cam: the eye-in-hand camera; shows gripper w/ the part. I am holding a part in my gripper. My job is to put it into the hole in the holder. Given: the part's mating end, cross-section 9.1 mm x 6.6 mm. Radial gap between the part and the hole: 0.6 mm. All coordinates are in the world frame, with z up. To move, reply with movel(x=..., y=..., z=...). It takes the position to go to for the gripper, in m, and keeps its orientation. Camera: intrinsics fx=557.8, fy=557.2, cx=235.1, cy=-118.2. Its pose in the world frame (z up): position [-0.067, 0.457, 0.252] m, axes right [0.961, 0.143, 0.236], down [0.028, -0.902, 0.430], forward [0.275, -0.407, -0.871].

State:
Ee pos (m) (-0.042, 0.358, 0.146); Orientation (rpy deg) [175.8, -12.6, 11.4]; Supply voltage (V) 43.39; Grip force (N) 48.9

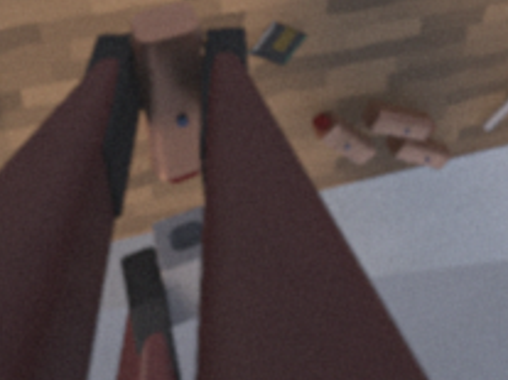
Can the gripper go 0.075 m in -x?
movel(x=-0.117, y=0.358, z=0.146)
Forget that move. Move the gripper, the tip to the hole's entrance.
movel(x=-0.038, y=0.330, z=0.145)
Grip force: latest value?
48.9 N
